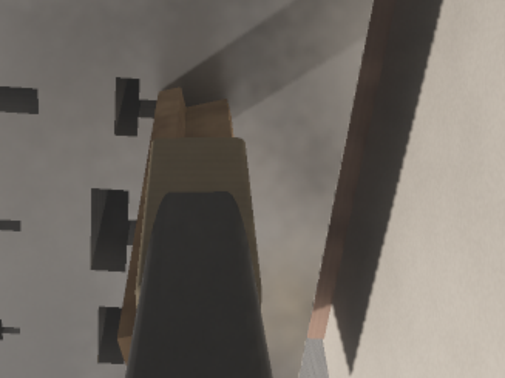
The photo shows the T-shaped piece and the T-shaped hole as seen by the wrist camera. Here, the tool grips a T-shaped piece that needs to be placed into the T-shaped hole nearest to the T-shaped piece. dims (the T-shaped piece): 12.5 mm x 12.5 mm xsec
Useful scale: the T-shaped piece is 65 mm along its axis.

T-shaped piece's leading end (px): (197, 114)
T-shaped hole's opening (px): (147, 109)
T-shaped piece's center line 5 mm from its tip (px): (197, 124)
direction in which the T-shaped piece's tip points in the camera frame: [0.00, -0.32, 0.95]
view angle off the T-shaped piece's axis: 23°
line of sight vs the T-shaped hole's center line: 28°
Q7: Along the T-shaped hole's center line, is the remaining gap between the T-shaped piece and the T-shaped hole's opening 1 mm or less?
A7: yes
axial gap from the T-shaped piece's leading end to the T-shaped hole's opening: 0.7 mm
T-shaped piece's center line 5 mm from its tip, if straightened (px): (197, 126)
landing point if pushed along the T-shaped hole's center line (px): (197, 112)
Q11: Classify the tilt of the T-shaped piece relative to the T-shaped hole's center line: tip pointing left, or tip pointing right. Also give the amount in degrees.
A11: 0°
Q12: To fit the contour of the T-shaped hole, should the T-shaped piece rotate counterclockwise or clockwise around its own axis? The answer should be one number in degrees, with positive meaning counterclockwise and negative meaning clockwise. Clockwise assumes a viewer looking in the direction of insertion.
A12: -18
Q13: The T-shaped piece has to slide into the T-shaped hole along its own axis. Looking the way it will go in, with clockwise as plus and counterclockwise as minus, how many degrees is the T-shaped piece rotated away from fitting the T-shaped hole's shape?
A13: -18°
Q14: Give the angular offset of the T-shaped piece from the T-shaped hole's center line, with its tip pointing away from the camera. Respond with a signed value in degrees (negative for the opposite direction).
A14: 5
